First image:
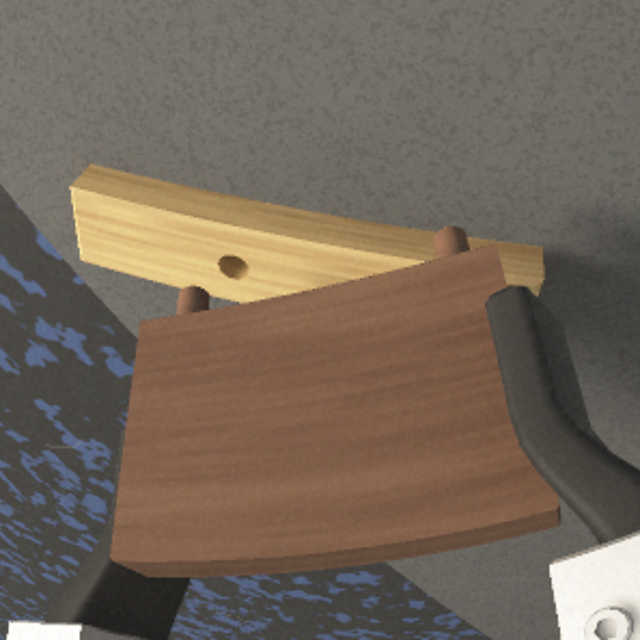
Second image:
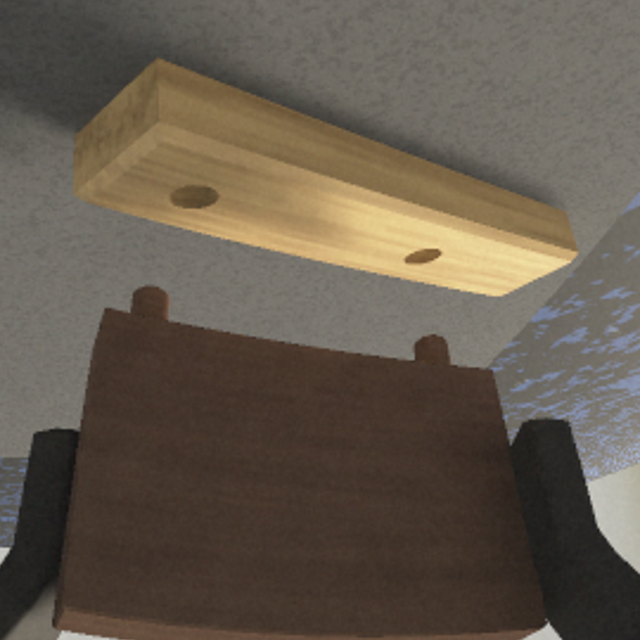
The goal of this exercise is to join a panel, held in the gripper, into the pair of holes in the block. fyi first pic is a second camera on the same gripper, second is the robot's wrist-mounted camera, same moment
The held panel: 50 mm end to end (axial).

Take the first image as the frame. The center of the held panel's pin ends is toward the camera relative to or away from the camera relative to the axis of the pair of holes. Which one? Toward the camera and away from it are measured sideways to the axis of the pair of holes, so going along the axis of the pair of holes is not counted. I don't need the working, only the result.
Toward
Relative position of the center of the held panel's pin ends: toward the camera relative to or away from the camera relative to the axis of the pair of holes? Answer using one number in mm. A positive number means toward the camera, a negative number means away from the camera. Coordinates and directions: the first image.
12.1
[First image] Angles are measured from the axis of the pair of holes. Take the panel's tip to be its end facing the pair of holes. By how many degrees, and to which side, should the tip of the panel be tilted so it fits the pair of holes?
17° to the right
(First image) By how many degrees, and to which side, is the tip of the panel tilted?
17° to the left
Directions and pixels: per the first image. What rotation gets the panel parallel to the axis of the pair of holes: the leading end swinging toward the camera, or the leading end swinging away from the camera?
Away
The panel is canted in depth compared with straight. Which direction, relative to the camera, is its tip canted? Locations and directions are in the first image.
Toward the camera
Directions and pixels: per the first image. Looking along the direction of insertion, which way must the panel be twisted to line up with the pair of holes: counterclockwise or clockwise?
clockwise
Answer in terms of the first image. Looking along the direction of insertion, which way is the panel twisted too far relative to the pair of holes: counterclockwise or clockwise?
counterclockwise
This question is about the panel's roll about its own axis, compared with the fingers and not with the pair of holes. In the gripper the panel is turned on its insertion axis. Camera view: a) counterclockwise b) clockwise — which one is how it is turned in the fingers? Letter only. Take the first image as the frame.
b
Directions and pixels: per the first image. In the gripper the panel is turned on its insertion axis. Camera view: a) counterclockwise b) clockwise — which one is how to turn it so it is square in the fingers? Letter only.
a
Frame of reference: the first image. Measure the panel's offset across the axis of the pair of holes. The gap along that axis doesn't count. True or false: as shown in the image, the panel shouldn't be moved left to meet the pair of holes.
True
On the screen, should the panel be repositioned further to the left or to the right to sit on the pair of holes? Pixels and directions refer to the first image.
It should be repositioned further to the right.
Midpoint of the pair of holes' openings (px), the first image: (349, 291)
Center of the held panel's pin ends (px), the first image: (317, 267)
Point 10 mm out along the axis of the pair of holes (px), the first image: (338, 328)
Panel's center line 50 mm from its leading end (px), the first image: (331, 559)
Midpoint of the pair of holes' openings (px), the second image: (323, 232)
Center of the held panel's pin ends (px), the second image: (297, 322)
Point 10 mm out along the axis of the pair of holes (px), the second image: (333, 296)
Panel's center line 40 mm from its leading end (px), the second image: (309, 571)
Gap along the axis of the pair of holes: 8.8 mm
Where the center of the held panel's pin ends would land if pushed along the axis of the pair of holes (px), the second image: (290, 270)
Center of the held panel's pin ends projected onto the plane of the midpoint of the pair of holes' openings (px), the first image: (328, 235)
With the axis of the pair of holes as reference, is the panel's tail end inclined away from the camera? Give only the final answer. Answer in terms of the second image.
No
